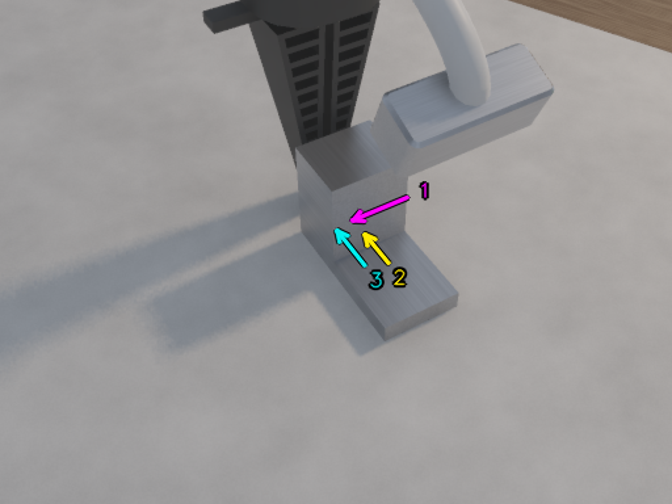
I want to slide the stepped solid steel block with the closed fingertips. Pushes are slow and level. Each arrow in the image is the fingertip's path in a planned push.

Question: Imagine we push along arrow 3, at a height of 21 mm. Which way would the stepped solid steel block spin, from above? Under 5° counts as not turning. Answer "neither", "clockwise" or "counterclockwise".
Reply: clockwise

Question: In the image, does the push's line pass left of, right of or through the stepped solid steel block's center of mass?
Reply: Left of it

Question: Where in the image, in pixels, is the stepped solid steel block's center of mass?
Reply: (360, 214)

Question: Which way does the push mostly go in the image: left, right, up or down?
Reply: up

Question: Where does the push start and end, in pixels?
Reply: From (364, 265) to (337, 230)
